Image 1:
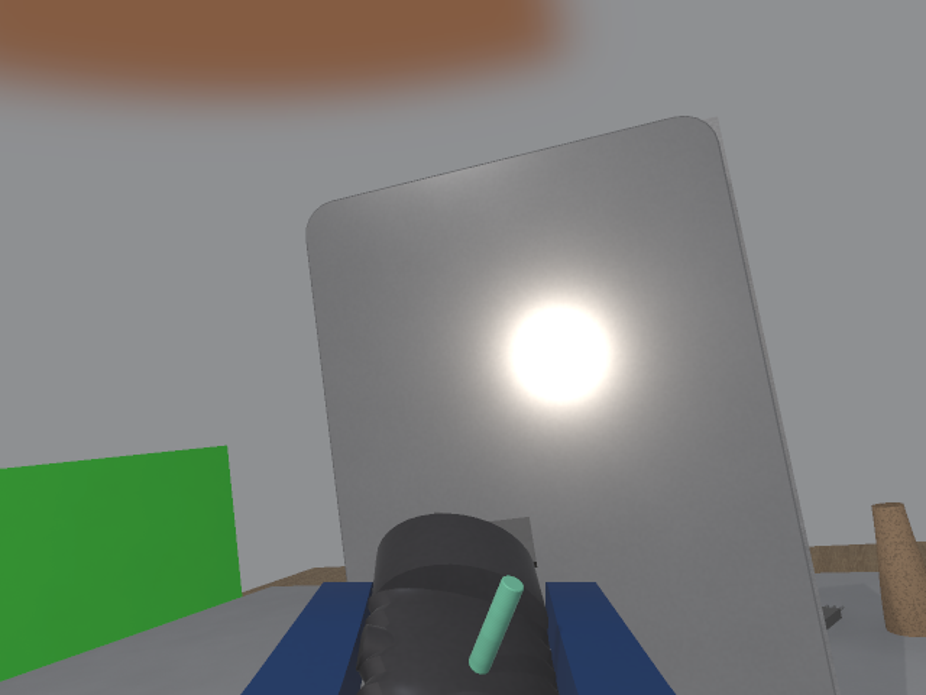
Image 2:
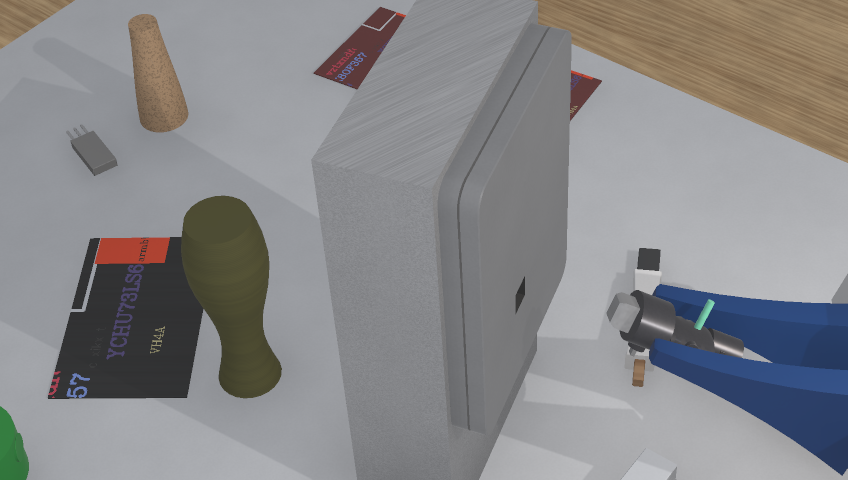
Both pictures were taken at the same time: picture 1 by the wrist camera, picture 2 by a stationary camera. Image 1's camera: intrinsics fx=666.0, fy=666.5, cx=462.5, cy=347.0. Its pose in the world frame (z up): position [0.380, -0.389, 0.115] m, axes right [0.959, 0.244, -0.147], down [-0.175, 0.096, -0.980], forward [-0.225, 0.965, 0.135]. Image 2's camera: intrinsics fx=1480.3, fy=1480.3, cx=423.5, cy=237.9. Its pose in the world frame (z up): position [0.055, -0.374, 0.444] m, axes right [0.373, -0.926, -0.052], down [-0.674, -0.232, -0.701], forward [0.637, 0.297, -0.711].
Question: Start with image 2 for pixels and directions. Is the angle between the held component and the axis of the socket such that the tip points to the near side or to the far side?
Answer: Near side

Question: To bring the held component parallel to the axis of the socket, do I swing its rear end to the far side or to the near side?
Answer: Near side

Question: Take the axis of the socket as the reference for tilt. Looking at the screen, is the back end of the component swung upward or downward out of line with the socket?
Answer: downward

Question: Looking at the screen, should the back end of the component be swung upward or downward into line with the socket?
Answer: upward
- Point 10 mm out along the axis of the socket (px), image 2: [550, 303]

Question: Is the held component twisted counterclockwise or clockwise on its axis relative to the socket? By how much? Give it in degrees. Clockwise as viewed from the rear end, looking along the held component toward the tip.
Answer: 30° clockwise
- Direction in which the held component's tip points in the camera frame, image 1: [-0.06, -0.29, 0.96]
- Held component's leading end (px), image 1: [454, 539]
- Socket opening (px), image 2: [520, 295]
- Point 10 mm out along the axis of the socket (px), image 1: [498, 555]

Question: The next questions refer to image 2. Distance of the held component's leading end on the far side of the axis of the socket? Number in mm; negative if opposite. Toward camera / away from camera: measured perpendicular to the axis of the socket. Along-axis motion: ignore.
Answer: -6

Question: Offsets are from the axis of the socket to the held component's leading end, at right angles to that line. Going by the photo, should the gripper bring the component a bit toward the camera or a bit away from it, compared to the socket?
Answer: A bit away from the camera, 6 mm.
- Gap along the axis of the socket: 31 mm
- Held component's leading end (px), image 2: [612, 308]

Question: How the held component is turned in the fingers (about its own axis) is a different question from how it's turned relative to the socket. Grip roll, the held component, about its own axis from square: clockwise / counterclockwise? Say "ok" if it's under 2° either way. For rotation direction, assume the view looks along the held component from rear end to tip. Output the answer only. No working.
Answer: Clockwise
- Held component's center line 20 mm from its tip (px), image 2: [670, 329]
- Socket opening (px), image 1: [509, 544]
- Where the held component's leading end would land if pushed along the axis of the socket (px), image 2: [518, 284]
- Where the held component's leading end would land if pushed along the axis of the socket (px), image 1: [497, 509]
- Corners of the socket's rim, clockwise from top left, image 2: [524, 275], [524, 294], [515, 314], [515, 295]
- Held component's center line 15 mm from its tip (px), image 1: [460, 611]
